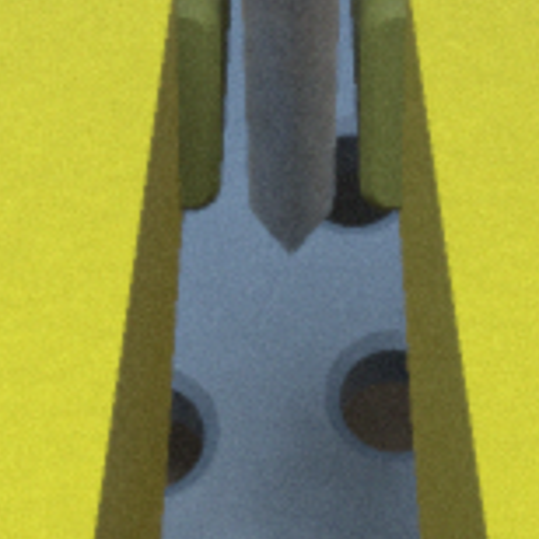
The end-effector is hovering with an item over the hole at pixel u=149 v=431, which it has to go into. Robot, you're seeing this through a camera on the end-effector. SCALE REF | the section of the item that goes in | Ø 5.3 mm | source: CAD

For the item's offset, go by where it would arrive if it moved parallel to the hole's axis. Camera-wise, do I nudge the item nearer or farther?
nearer
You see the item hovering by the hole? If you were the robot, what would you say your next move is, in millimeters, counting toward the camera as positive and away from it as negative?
+2 mm
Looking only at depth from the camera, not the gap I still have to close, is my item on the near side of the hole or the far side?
It's on the far side.
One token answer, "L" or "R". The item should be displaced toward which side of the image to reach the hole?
L
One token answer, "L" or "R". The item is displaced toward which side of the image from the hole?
R
